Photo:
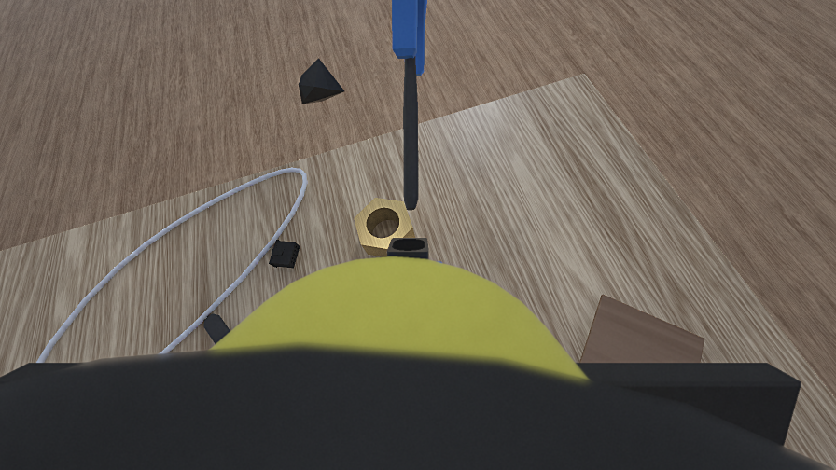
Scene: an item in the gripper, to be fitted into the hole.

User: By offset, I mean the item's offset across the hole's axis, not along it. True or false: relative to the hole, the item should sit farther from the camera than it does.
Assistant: False

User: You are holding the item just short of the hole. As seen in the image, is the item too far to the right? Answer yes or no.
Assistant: Yes

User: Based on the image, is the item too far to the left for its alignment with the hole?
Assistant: No

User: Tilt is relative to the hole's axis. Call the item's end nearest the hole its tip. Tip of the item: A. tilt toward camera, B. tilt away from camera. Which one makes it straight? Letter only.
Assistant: B

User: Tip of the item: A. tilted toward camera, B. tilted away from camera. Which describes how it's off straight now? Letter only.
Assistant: A

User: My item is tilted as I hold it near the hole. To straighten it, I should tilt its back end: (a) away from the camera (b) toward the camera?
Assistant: b
